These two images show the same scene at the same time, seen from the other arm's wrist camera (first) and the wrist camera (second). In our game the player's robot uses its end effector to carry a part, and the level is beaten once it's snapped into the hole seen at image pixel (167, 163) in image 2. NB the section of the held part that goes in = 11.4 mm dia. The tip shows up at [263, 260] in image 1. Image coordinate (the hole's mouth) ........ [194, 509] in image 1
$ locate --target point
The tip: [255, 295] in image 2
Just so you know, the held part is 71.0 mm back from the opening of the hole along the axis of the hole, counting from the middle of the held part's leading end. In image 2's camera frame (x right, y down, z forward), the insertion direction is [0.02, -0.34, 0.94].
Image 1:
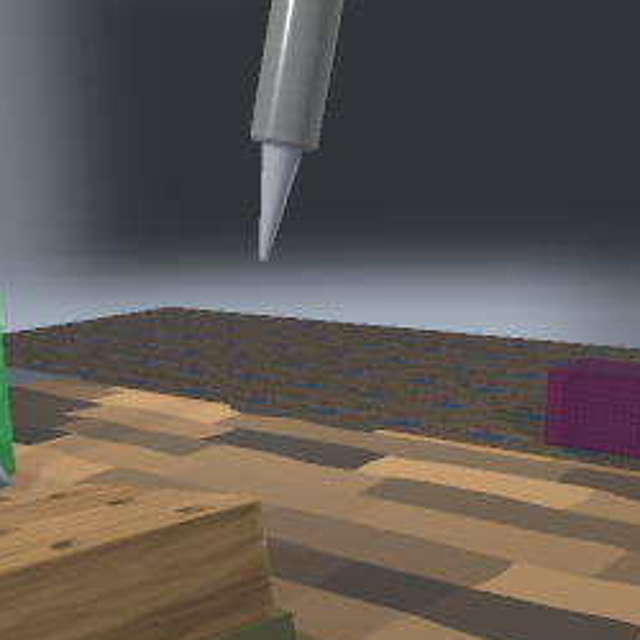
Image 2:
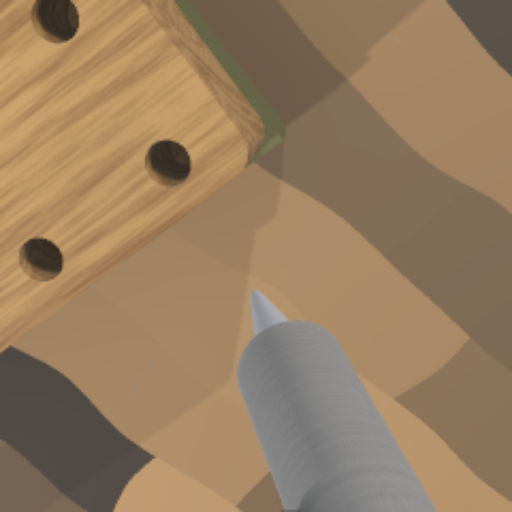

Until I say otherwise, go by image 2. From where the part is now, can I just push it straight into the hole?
No. Tilt the part's tail end 17° left and 8° up in the image, pivoting on its tip. Shift the part 30.7 mm left and 14.3 mm up in the image. Then guide it straight in.
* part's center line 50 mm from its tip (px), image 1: [295, 74]
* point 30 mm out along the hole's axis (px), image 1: [179, 413]
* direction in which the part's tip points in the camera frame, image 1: [-0.18, 0.94, 0.28]
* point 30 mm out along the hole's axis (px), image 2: [141, 184]
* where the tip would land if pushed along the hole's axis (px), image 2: [289, 219]
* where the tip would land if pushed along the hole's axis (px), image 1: [296, 502]

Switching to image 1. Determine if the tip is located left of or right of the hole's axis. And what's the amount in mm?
right, 30.9 mm

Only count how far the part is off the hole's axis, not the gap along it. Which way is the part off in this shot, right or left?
It's off to the right.
